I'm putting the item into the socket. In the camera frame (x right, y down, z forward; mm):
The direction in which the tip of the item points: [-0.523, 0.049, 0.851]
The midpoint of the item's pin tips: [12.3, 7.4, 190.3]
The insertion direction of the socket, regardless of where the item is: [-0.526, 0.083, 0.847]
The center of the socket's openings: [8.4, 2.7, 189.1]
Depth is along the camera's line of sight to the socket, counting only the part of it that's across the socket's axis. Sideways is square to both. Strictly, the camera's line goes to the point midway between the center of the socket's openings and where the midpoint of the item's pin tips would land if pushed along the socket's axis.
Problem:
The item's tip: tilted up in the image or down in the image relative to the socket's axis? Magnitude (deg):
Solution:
up, 1.9°
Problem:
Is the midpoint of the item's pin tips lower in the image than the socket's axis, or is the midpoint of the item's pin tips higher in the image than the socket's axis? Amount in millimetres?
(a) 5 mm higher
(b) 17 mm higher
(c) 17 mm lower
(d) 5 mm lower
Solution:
d
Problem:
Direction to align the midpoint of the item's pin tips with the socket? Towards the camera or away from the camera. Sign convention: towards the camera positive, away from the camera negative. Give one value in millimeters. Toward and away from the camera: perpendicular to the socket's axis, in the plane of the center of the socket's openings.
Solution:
4
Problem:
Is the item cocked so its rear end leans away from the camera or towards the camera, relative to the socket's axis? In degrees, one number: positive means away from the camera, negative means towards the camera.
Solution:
-0.4
